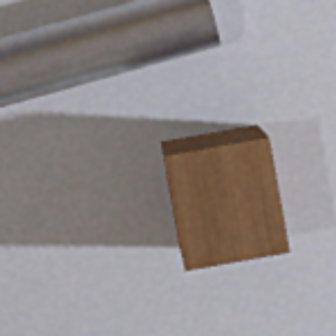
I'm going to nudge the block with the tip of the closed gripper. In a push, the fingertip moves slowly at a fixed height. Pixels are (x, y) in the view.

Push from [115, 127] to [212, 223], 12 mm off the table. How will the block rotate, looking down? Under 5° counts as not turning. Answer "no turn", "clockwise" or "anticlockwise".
anticlockwise
